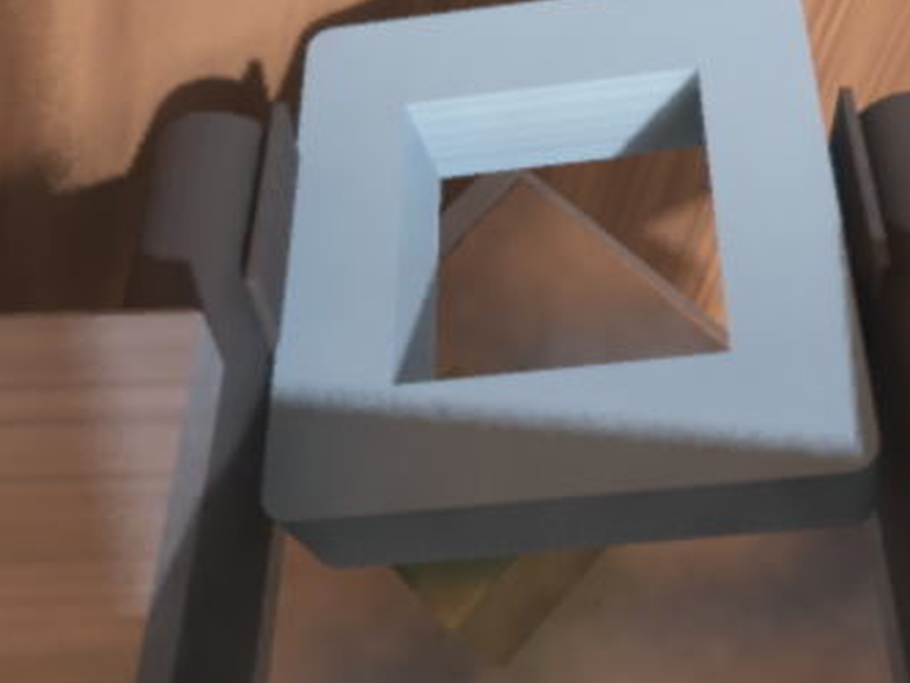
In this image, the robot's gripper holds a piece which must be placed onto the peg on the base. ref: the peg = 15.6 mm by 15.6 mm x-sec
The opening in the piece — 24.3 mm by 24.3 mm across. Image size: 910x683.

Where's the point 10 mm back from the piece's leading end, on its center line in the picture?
(558, 229)
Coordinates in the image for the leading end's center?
(579, 286)
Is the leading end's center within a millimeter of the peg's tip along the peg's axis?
No
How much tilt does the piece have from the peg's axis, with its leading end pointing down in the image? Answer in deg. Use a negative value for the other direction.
4.4
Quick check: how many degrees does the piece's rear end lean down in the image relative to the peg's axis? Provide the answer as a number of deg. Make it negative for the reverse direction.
-4.4
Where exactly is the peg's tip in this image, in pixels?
(454, 490)
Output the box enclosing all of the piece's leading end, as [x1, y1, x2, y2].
[313, 49, 881, 572]
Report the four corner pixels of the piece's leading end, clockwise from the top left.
(349, 106), (800, 49), (881, 524), (313, 572)
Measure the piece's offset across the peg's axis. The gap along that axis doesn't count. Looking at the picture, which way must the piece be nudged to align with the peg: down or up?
Down
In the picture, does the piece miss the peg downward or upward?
It misses upward in the picture.
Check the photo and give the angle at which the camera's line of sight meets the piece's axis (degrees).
27.6°
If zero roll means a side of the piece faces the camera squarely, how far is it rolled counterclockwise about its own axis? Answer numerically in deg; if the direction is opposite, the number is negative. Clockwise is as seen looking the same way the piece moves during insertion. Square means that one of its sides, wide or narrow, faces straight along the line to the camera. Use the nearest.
-16.0
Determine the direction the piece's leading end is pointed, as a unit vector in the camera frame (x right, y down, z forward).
[0.17, 0.60, 0.78]
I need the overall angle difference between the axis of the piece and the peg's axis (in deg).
4.5°
